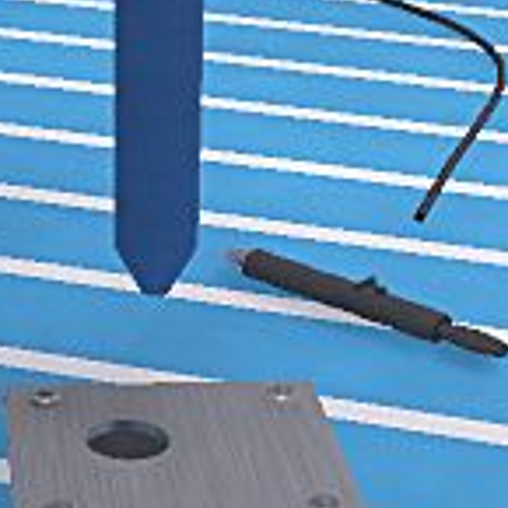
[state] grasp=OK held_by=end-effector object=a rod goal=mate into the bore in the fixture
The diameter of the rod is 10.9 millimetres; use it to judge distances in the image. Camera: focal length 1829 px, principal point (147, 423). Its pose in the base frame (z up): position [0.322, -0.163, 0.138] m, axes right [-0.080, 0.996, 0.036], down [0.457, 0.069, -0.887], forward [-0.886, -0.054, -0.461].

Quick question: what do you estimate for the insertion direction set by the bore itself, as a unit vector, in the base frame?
[0.00, 0.00, -1.00]

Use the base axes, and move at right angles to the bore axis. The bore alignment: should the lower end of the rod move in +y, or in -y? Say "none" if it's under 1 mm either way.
-y

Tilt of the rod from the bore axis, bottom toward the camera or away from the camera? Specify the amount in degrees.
Away, 1.5°

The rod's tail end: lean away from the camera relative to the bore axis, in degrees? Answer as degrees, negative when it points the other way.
-1.5

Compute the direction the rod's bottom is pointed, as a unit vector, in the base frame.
[-0.03, 0.02, -1.00]

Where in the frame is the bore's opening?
(127, 439)

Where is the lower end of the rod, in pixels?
(155, 290)

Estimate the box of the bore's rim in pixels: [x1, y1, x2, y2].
[85, 420, 170, 460]

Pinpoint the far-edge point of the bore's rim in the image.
(128, 420)

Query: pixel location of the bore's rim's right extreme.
(170, 441)

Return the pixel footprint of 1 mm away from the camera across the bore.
3.5

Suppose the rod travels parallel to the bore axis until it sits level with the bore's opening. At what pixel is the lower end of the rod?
(148, 437)

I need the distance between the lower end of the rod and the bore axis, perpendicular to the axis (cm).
0.3 cm
